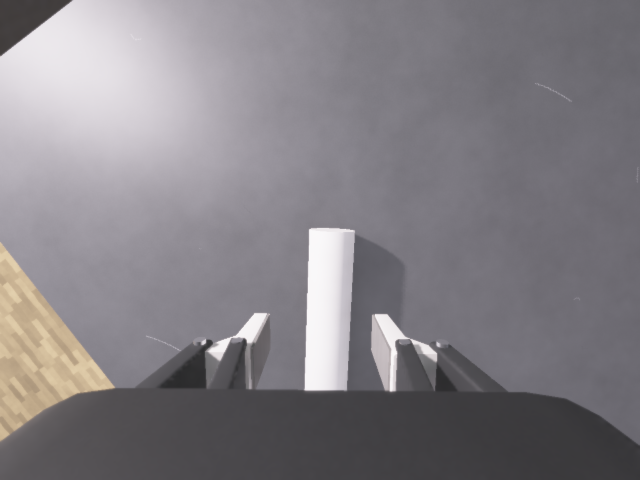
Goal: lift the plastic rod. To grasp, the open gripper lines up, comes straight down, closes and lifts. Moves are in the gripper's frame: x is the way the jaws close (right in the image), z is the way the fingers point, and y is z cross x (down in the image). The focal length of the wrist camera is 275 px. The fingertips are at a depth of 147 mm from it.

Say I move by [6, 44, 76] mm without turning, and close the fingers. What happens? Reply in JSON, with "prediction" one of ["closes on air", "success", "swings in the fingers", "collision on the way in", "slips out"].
{"prediction": "success"}

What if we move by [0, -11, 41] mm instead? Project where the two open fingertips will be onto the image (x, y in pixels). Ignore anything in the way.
[281, 289] and [361, 290]

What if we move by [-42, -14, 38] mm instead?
[217, 285] and [298, 286]

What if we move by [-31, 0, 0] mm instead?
[212, 330] and [313, 331]

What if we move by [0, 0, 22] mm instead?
[277, 315] and [365, 315]

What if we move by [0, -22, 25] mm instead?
[277, 278] and [365, 279]

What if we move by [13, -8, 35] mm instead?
[300, 295] and [382, 296]

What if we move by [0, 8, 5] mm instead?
[272, 341] and [369, 342]

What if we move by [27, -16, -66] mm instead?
[322, 380] and [509, 382]
